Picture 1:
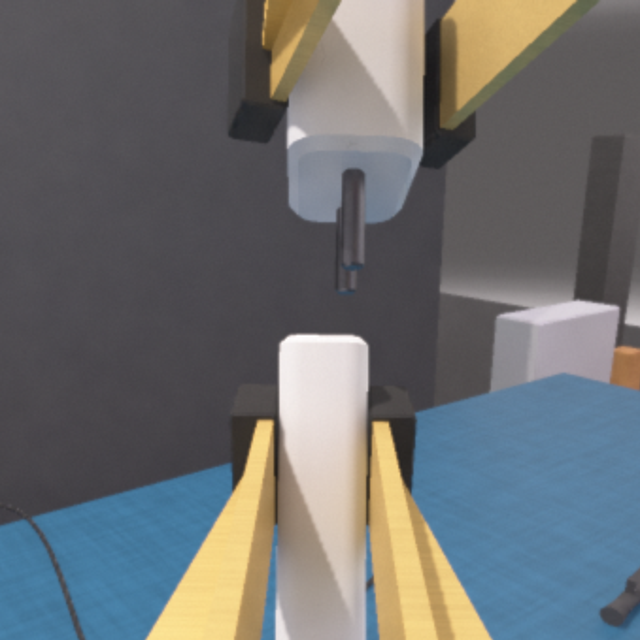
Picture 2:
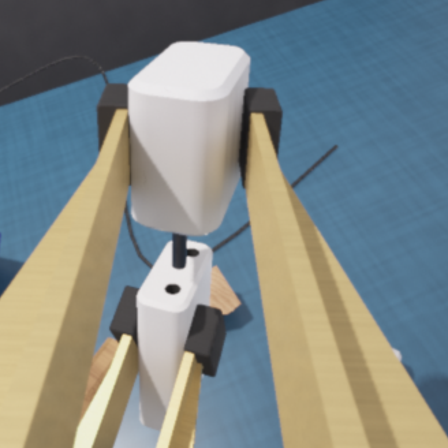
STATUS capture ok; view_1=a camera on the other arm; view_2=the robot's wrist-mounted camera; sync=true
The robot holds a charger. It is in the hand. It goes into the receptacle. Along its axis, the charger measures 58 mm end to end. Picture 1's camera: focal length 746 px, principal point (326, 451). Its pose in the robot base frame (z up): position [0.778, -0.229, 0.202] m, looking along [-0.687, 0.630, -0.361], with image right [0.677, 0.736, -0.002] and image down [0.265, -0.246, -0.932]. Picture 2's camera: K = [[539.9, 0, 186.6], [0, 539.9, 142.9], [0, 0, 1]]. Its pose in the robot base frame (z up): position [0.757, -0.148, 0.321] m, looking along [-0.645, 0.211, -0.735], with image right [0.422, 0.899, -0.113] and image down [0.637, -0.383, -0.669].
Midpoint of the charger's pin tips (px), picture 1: (348, 281)
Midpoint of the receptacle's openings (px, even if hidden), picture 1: (332, 350)
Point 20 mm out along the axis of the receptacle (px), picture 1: (333, 251)
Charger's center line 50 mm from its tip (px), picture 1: (351, 30)
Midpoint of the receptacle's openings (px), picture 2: (182, 269)
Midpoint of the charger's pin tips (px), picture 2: (188, 246)
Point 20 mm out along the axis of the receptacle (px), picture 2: (184, 217)
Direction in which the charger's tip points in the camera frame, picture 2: [-0.03, 0.90, 0.44]
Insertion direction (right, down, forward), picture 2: [-0.03, 0.90, 0.44]
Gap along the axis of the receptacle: 12.9 mm
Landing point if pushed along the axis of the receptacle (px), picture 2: (187, 280)
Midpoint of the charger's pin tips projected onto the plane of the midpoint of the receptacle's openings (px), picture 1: (348, 346)
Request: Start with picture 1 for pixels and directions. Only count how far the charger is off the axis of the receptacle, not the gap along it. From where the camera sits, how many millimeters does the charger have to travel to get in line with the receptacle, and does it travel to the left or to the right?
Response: 3.0 mm, to the left
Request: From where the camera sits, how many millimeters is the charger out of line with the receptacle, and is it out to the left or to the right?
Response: 3.0 mm, to the right
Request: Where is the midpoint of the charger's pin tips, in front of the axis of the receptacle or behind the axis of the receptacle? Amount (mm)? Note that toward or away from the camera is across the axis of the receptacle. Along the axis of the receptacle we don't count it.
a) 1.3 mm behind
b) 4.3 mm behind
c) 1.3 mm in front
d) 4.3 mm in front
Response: d
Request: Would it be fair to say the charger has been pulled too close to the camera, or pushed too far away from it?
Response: pulled
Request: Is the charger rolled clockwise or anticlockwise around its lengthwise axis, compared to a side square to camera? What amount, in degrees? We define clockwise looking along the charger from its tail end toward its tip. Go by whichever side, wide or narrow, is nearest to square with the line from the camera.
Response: Anticlockwise, 4 deg
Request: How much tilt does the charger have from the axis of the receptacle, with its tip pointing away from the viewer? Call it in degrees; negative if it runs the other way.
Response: 0
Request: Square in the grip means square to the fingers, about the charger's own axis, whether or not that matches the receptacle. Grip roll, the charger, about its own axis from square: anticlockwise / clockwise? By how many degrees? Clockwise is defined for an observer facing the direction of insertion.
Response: Clockwise, 15 deg
